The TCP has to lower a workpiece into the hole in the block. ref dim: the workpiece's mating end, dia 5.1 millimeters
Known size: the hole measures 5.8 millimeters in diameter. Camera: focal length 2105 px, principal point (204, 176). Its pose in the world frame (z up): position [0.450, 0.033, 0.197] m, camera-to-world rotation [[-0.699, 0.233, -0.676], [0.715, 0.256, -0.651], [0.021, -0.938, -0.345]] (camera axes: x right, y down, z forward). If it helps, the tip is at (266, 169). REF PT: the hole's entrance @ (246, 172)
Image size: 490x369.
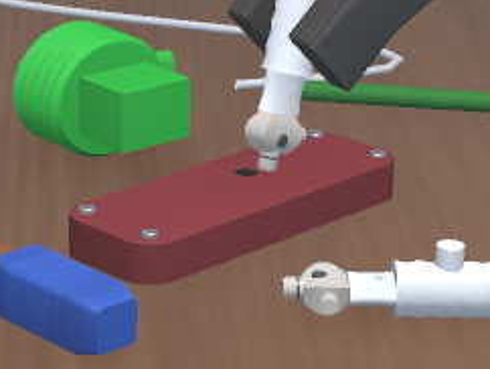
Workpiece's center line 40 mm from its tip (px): (298, 16)

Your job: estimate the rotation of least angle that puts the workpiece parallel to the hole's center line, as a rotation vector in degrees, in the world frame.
[-2, 17, 0]

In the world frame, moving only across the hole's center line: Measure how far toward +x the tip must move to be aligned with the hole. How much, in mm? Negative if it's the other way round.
1.2
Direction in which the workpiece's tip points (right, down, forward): [-0.21, 0.97, 0.10]

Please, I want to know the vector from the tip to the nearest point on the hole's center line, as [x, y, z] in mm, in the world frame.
[1.2, -5.7, 0.0]

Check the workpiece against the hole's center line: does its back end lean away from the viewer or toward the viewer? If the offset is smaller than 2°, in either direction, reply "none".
Away

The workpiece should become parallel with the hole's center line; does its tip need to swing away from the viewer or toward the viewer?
Away

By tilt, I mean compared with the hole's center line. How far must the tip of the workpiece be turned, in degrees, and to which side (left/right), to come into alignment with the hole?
10 degrees, right

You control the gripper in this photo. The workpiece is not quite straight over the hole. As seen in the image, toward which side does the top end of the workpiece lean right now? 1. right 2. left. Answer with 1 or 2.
1

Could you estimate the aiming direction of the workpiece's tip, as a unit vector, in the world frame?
[0.30, 0.03, -0.95]

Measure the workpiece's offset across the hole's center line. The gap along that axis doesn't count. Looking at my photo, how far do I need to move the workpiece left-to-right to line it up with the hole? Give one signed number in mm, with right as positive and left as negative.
-5.0 mm

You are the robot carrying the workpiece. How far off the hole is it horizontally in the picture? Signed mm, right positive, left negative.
+5.0 mm

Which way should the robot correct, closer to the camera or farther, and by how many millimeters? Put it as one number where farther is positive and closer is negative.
+3.0 mm

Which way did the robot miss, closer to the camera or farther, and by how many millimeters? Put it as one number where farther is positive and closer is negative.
-3.0 mm
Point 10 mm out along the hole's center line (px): (247, 135)
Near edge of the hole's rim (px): (246, 176)
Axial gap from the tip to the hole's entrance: 2.0 mm
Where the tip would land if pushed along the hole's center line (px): (265, 177)
